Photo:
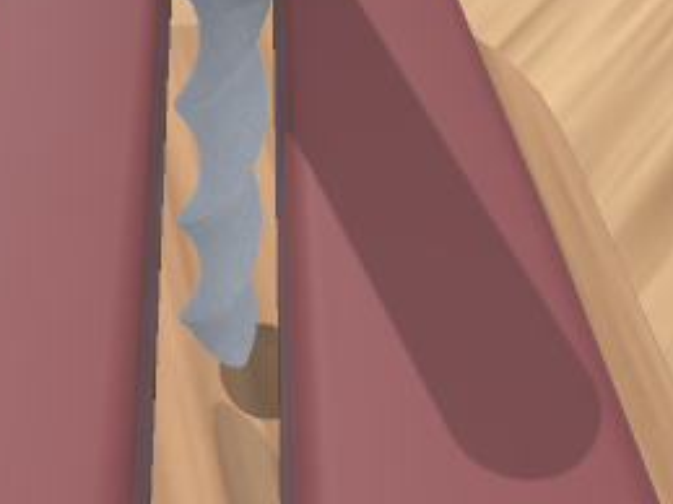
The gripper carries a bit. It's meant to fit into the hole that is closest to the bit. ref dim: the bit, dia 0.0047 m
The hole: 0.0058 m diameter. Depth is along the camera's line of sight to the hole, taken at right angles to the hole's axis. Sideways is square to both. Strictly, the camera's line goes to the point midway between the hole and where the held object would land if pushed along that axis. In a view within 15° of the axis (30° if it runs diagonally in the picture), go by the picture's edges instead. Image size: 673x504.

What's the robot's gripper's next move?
Tilt the bit's upper end 9° to the right and 8° further from the camera, pivoting on its leading end. Move the bit 3.4 mm to the right and 2.0 mm further from the camera. Then guide it straight in.
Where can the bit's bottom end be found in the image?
[217, 335]
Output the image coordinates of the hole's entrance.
[263, 370]
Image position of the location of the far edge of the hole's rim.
[281, 329]
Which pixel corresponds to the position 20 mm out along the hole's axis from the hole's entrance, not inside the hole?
[346, 201]
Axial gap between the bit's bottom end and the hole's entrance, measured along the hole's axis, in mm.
4.4 mm
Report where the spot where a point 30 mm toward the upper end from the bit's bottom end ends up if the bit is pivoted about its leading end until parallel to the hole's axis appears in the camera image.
[344, 43]
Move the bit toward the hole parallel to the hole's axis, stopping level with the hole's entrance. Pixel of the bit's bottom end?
[202, 369]
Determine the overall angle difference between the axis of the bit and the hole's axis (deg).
12°
